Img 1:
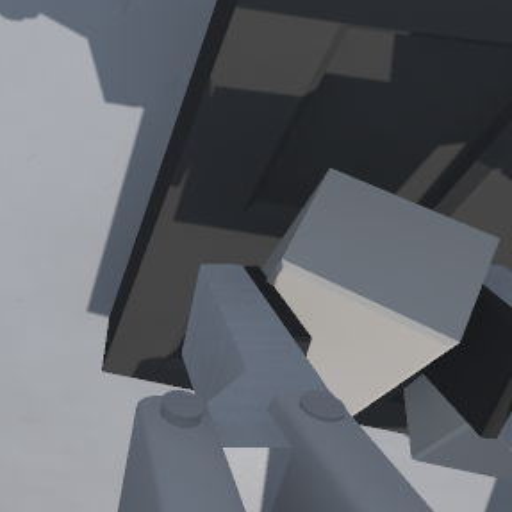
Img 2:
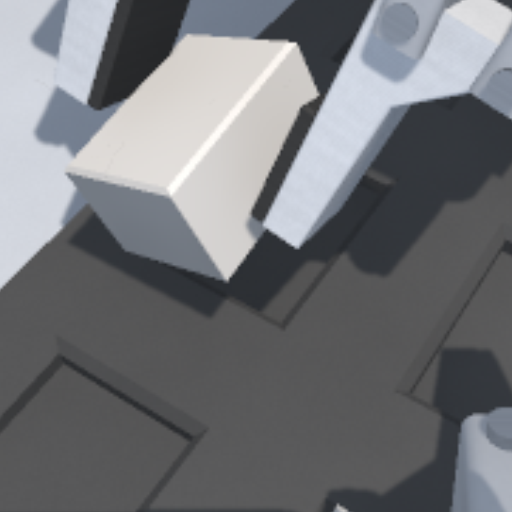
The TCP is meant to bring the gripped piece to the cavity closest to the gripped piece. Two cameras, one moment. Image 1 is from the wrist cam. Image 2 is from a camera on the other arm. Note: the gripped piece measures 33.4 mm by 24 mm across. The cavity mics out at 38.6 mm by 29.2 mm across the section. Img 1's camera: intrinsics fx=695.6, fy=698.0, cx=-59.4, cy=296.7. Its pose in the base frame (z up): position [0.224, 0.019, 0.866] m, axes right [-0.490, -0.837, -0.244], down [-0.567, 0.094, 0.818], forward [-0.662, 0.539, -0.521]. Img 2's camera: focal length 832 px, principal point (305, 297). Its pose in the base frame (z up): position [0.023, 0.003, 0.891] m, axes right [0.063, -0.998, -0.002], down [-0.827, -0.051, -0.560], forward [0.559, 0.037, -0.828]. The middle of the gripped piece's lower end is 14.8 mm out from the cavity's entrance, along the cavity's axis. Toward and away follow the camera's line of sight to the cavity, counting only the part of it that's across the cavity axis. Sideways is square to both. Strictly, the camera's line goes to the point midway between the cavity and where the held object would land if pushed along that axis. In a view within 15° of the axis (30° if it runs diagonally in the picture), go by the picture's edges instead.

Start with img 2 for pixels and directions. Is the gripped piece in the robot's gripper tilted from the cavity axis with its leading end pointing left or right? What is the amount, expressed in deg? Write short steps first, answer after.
Leading end at (232, 195)
20 mm back along its center line: (178, 105)
If it were straight, that would be at (222, 108)
The difference has a component of 43.8 px left
At about 6.57 px/mm, that's 43.8 / 6.57 = 6.7 mm
Its rear end leans asin(6.7 / 20) = 20° that way, so its leading end points right
=> right, 20°
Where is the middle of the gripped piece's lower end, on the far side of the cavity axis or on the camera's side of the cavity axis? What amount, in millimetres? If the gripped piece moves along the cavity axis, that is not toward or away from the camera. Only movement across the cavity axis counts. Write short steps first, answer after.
Img 2: leading end at (232, 195), cavity at (272, 211)
Img 1: leading end at (360, 256), cavity at (388, 148)
Let g be the gap along the axis, d the offset away from img 2's camera, and s the offset to the right in img 2
s ≈ -7.0 mm
In img 2 it looks 3.0 mm out along the axis: 0.64 g + 0.77 d + 0.03 s = 3.0
In img 1 it looks 16.9 mm out along the axis: 0.71 g - 0.7 d - 0.1 s = 16.9
Solving: g = 14.8 mm, d = -8.1 mm
=> camera's side, 8.1 mm
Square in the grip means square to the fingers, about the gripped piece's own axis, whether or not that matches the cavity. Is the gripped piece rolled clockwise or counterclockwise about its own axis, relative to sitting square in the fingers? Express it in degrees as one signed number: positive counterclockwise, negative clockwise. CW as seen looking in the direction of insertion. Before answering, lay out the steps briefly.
Across its leading end, its midline runs from (178, 264) to (281, 132)
Square in the fingers, that would run from (174, 263) to (284, 133)
So it's rolled about 3° counterclockwise
=> 3
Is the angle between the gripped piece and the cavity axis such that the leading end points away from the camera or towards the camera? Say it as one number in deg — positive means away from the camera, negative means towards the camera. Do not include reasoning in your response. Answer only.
-8
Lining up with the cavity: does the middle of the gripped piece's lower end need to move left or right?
right
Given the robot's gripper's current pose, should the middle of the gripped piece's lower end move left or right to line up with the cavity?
right
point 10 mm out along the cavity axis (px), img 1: (394, 193)
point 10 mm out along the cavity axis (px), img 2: (270, 176)
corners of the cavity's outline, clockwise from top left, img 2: (265, 122), (387, 178), (280, 317), (149, 246)
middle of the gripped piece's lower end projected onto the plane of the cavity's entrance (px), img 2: (238, 248)
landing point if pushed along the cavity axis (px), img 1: (354, 191)
